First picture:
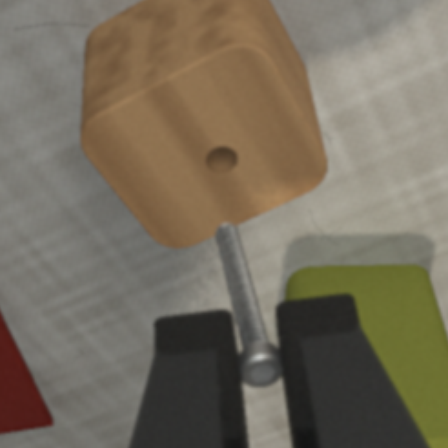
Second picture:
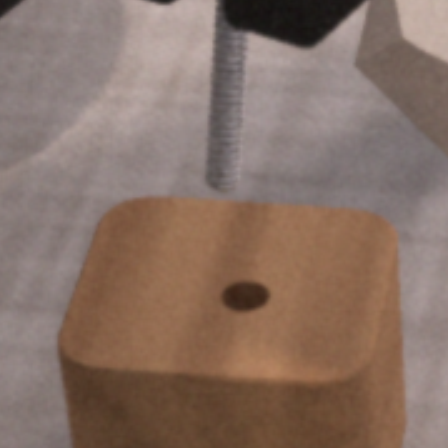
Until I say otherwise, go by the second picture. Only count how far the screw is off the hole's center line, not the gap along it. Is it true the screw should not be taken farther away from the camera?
No
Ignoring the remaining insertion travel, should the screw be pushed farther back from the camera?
Yes.
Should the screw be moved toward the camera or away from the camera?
away from the camera
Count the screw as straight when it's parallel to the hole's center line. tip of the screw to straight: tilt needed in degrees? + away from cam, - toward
+2°
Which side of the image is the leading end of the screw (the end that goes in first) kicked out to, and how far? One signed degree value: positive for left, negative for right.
8°
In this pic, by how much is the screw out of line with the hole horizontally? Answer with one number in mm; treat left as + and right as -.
+1 mm
